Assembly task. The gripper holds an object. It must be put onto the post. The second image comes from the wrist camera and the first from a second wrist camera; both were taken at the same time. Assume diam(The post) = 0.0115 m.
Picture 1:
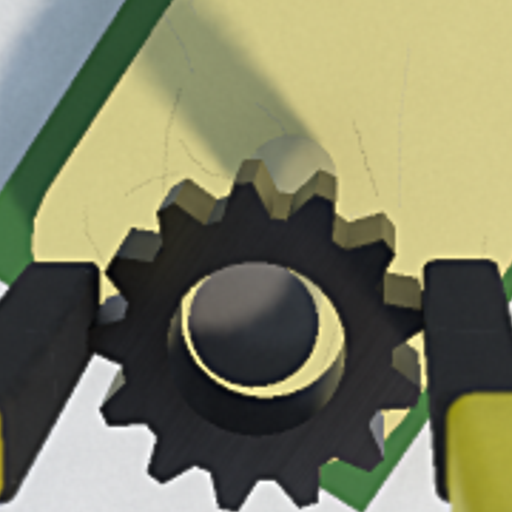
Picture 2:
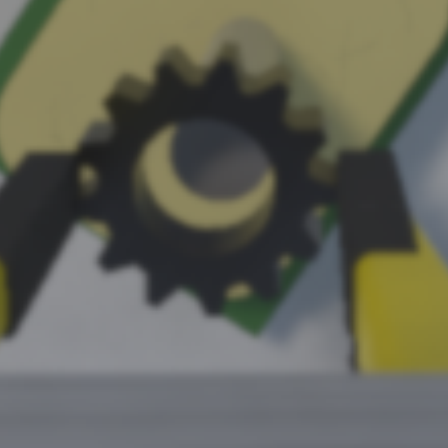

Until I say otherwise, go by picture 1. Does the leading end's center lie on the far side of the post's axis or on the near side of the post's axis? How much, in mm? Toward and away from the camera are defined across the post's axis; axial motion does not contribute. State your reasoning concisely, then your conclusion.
Picture 1: leading end at (264, 315), post at (253, 324)
Picture 2: leading end at (210, 163), post at (220, 152)
Let g be the gap along the axis, d the offset away from picture 1's camera, and s the offset to the right in picture 1
s ≈ 0.7 mm
In picture 1 it looks -0.9 mm out along the axis: 0.3 g + 0.95 d - 0.01 s = -0.9
In picture 2 it looks 1.5 mm out along the axis: 0.27 g - 0.96 d = 1.5
Solving: g = 1.0 mm, d = -1.3 mm
Answer: near side, 1.3 mm
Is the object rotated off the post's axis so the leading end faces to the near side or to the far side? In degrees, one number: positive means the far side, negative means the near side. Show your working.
If it were straight, the object would be seen about 17° from end-on
It's seen about 17° from end-on
Its rear end leans 17 - 17 = 0°
Answer: 0
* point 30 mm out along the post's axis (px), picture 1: (219, 452)
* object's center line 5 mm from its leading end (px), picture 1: (260, 333)
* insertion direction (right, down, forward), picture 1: [0.02, -0.11, 0.99]
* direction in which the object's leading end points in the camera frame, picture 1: [0.02, -0.11, 0.99]
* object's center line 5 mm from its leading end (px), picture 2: (206, 176)
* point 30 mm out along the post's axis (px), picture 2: (197, 240)
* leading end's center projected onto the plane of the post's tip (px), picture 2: (210, 161)
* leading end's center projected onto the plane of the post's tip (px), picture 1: (265, 312)
